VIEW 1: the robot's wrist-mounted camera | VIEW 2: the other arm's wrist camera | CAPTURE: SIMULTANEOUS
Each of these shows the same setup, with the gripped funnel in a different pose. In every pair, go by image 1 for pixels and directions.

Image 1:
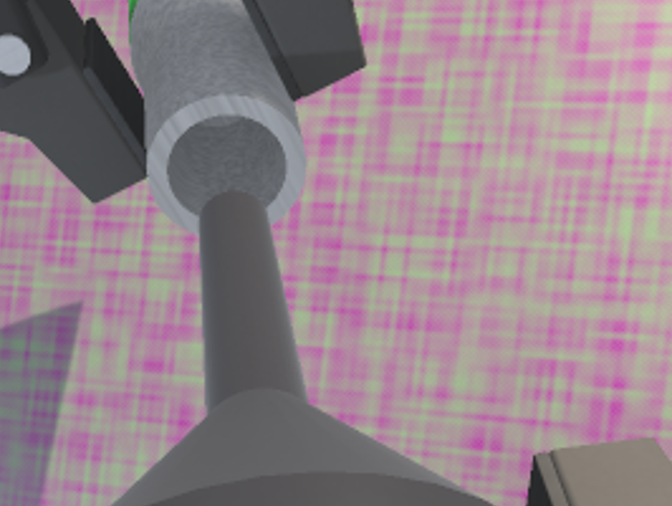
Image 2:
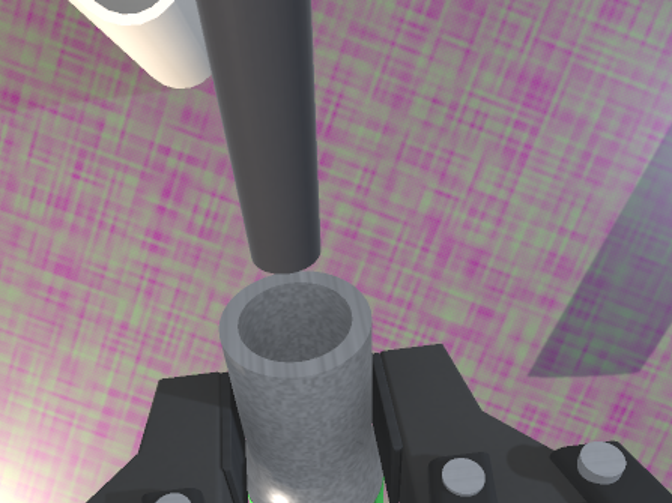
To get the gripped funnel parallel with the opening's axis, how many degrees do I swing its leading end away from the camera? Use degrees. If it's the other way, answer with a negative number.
0
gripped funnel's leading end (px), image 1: [233, 221]

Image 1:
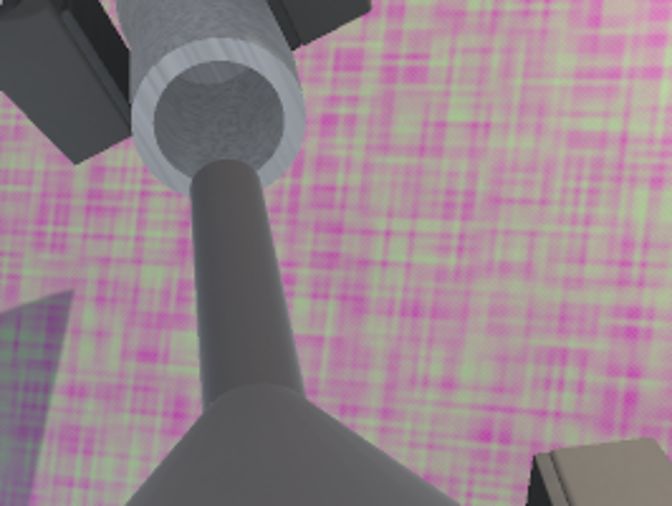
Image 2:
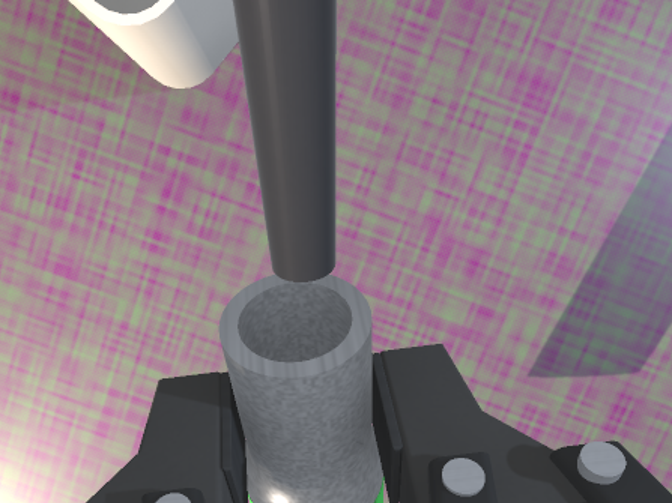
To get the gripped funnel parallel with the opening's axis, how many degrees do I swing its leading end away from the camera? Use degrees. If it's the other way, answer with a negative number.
+6
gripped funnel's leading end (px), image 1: [225, 189]
